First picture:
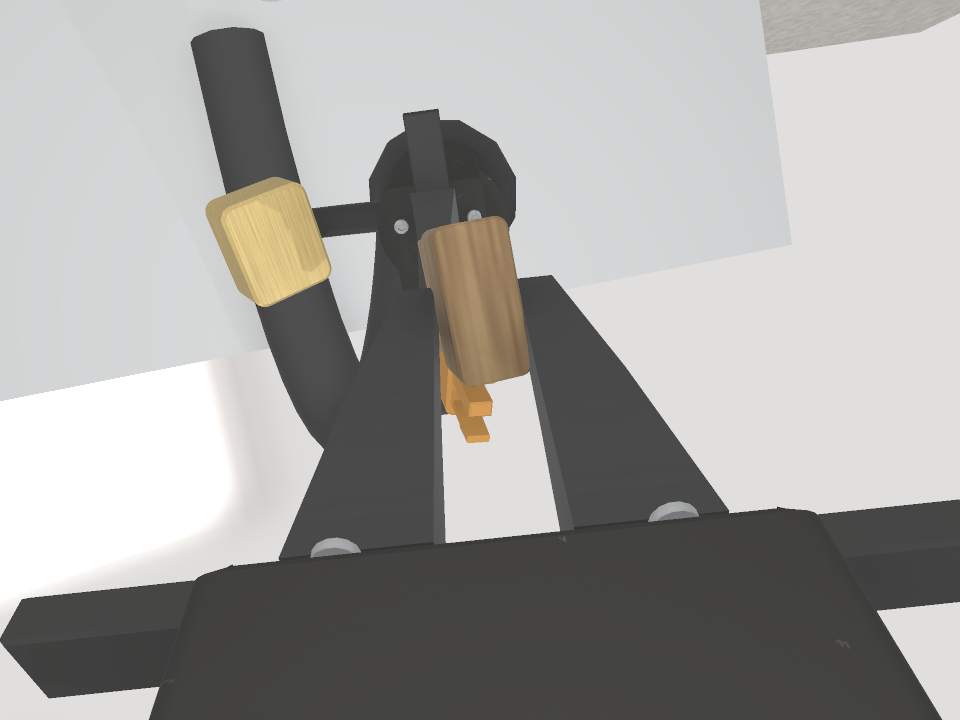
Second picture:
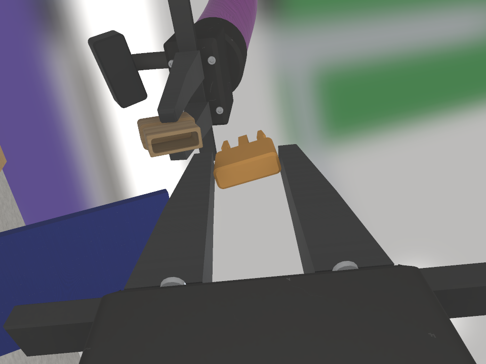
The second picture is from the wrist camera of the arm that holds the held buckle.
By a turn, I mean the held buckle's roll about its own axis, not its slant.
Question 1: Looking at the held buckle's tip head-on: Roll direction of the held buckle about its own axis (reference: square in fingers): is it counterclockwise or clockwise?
clockwise
